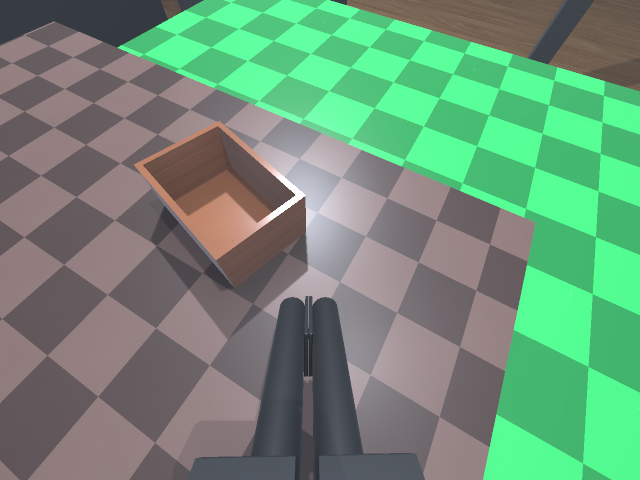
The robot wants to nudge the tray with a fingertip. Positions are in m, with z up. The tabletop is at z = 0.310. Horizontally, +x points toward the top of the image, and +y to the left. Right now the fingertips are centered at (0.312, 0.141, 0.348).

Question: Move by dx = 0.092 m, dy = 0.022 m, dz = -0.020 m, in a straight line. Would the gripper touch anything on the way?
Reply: Yes.

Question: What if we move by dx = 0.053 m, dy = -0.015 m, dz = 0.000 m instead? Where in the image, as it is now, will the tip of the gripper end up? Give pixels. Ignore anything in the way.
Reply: (335, 226)

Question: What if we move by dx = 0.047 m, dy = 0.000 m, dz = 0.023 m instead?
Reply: (310, 212)

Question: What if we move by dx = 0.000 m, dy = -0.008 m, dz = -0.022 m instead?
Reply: (323, 324)

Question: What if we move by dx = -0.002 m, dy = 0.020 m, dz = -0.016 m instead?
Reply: (272, 326)
